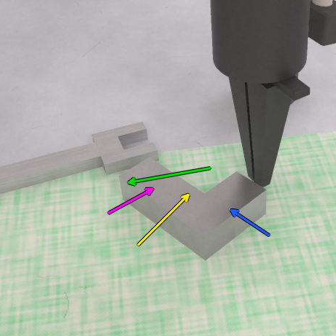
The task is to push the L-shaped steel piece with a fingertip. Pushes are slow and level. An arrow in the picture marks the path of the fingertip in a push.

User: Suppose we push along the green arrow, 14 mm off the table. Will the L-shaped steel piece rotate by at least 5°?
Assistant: Yes.
